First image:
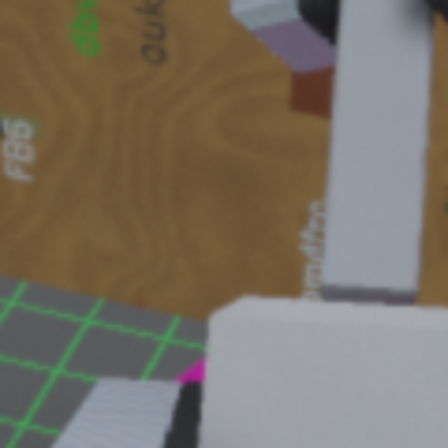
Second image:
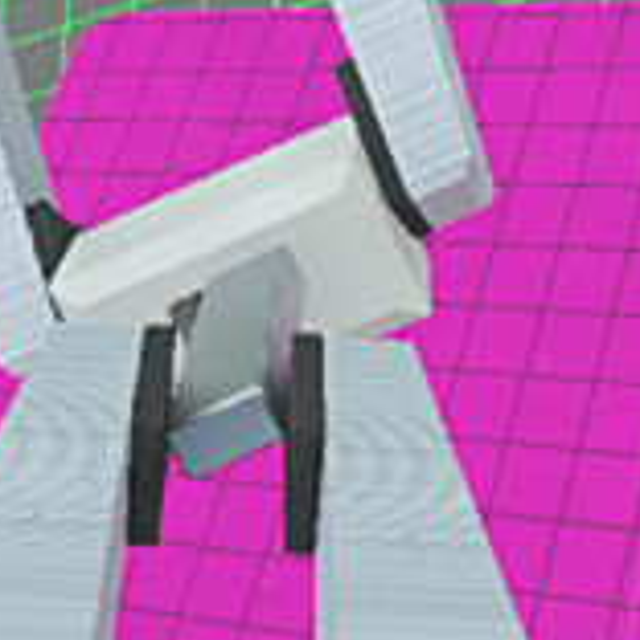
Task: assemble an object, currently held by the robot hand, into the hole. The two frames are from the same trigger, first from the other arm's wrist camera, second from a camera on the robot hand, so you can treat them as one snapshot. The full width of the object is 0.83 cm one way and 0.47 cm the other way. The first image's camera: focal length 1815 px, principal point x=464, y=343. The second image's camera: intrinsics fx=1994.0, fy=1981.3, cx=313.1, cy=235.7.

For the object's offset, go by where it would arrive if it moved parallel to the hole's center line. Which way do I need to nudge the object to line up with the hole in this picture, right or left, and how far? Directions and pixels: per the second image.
Left, 2.3 mm
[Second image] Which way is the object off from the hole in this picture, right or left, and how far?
Right, 2.3 mm
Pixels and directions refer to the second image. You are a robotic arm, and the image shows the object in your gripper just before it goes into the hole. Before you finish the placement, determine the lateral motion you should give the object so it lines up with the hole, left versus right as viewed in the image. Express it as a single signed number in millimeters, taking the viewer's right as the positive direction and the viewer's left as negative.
-2.3 mm
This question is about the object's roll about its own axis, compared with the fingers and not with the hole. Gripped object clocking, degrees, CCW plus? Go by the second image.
+31.1°
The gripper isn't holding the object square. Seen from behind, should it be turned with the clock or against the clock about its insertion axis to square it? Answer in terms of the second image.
It should be turned with the clock.
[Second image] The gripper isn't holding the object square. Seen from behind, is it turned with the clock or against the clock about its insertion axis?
It's turned against the clock.
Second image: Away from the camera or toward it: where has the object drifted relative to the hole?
Toward it
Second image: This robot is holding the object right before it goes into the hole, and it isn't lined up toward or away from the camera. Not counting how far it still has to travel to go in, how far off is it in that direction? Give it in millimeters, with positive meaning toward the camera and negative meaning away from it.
+4.2 mm
